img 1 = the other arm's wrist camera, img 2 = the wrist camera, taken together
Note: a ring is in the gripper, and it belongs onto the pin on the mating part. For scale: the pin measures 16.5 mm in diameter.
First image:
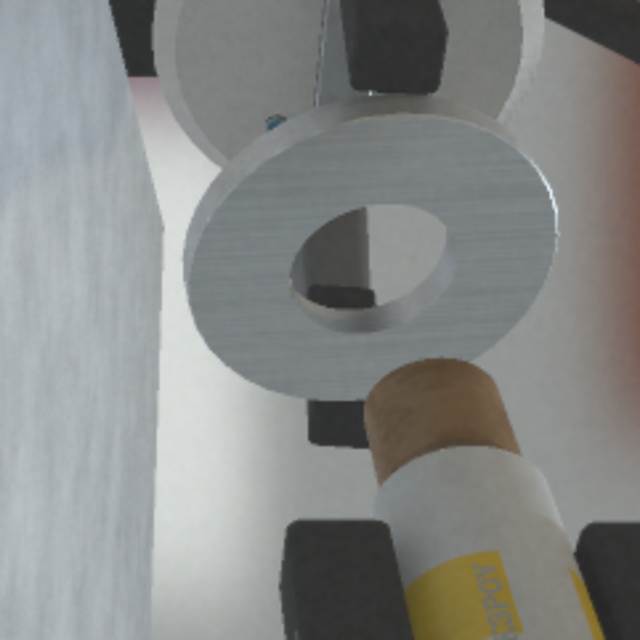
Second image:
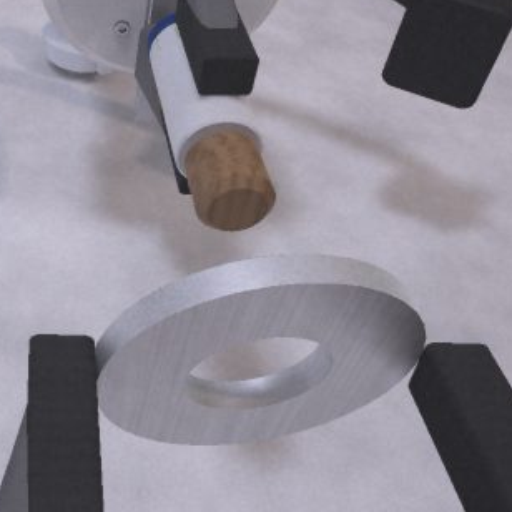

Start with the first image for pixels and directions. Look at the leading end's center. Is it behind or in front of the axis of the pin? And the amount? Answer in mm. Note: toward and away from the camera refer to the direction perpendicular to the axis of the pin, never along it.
4.4 mm behind
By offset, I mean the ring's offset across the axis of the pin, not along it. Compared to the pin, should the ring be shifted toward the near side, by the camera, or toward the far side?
Toward the near side, 4.4 mm.
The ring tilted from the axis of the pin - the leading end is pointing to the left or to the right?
right
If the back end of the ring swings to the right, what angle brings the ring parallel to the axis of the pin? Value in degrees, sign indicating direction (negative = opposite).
+4
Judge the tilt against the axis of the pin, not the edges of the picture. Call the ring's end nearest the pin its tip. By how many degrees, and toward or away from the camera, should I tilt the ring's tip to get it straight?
4 degrees, toward the camera.
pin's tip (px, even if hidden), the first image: (428, 397)
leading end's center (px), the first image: (373, 271)
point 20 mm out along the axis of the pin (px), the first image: (399, 293)
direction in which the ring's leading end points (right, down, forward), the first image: [0.09, 0.59, -0.80]
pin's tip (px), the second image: (237, 210)
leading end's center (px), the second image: (249, 346)
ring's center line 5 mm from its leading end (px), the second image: (257, 374)
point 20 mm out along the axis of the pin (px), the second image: (262, 289)
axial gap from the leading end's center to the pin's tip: 31.3 mm
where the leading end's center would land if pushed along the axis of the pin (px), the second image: (212, 214)
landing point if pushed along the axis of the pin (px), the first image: (413, 426)
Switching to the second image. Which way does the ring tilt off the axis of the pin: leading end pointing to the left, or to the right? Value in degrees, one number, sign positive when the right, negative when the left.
0
